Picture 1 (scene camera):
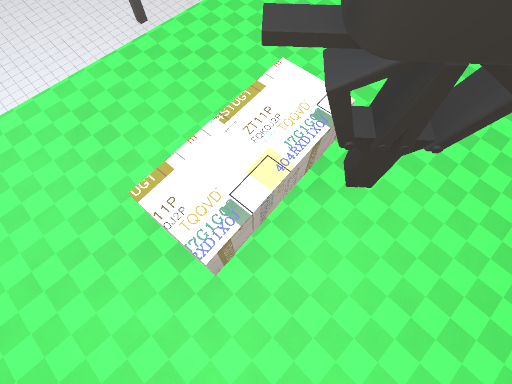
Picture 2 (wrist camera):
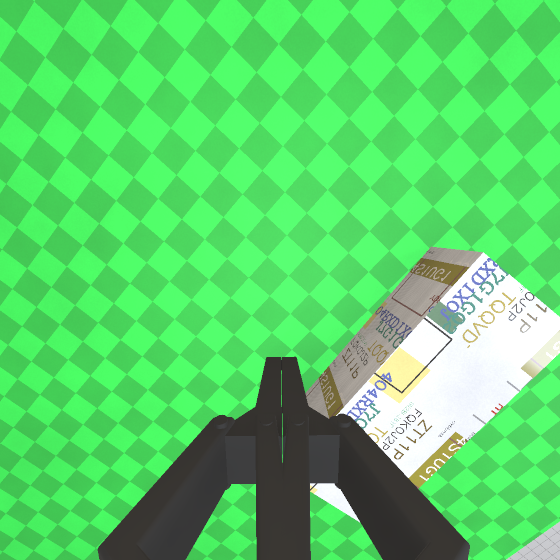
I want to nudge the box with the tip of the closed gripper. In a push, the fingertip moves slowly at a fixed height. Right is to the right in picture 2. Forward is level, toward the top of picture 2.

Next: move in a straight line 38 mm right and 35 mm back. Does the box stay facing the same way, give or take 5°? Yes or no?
No

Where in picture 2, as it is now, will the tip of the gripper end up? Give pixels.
(351, 430)

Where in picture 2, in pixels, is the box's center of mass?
(403, 384)

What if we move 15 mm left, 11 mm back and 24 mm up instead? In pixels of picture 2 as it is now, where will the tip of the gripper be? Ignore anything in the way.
(246, 428)

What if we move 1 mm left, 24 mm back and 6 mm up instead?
(279, 422)

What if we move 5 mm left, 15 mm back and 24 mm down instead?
(274, 374)

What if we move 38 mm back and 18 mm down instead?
(281, 413)

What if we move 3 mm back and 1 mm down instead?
(281, 377)

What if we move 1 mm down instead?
(281, 372)

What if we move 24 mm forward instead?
(281, 330)
